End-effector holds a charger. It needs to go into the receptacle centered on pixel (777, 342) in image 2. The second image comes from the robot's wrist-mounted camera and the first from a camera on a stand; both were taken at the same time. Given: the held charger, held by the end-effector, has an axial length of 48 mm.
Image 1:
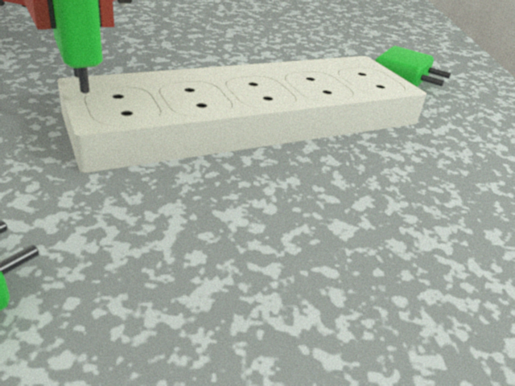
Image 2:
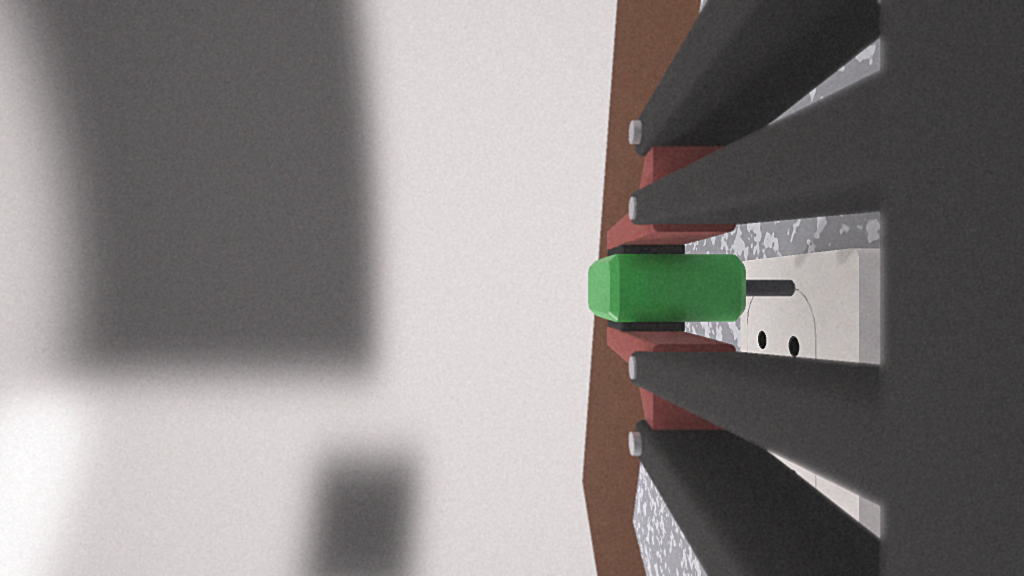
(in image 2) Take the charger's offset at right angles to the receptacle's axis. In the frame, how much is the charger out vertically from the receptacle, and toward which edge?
16 mm, toward the top edge

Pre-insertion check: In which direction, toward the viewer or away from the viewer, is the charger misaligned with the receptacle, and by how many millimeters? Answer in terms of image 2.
Toward the viewer, 13 mm

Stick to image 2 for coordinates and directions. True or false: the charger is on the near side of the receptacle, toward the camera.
True

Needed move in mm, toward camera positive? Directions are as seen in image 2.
-13 mm
